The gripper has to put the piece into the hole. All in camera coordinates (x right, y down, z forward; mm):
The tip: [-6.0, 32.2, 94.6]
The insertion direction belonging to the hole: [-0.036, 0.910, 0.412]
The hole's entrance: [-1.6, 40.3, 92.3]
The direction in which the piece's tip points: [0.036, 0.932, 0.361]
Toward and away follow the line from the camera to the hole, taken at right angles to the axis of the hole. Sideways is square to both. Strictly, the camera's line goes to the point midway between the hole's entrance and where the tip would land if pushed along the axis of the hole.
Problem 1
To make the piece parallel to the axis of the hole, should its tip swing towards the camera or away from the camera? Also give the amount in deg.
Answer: 3° away
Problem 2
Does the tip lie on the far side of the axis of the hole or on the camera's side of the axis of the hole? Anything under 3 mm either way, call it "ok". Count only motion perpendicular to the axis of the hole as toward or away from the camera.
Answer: far side
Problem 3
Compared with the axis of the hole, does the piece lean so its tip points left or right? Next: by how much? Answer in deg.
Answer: 4° right
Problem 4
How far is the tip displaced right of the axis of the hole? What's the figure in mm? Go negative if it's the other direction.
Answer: -4.5
